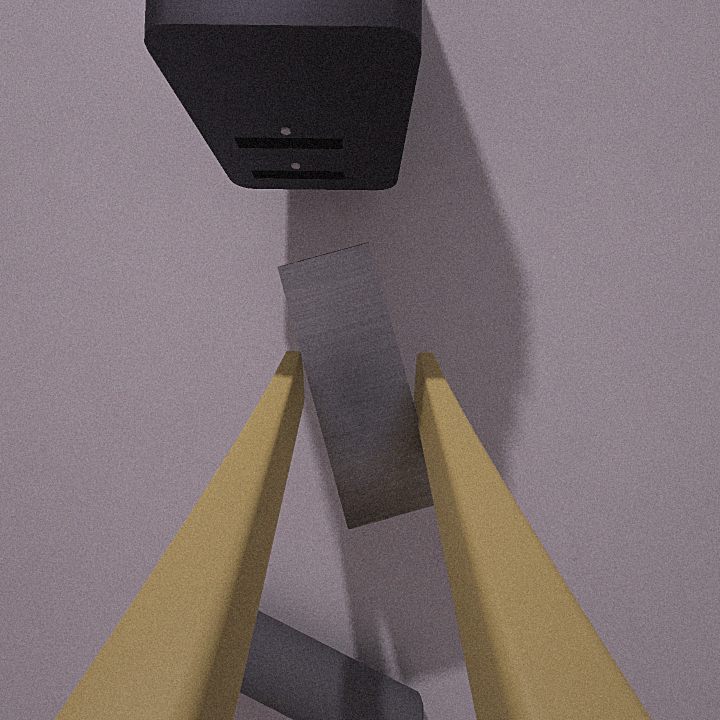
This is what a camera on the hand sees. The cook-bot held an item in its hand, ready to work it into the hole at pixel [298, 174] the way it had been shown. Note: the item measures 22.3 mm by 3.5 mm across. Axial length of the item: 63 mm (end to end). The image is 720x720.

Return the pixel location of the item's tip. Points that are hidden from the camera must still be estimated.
(323, 256)
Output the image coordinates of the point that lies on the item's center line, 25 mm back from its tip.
(351, 356)
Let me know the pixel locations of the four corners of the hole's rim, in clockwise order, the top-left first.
(250, 170), (344, 171), (345, 179), (254, 178)
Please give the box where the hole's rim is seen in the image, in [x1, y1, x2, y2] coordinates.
[250, 170, 345, 179]
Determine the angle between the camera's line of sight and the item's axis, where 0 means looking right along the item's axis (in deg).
73
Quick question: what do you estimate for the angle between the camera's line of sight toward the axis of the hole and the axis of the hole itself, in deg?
64
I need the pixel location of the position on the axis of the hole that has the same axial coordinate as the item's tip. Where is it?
(297, 259)
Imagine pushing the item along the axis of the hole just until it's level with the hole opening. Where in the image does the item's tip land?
(324, 169)
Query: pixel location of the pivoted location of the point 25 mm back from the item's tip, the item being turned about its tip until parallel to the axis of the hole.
(321, 360)
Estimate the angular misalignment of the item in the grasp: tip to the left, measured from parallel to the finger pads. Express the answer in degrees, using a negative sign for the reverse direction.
16
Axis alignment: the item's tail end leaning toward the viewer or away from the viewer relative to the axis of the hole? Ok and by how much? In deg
2° toward
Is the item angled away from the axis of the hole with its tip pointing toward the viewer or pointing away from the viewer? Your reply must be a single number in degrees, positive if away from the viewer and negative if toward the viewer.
2
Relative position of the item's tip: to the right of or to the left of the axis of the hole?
Right
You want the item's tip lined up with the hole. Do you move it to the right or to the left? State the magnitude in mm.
6.4 mm left
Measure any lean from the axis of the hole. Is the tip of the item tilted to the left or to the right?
The tip is tilted to the left.
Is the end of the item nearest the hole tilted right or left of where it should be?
left
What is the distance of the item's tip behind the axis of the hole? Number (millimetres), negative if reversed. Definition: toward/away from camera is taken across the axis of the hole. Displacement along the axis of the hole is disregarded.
-3.7
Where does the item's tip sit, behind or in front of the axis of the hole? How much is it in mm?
3.7 mm in front
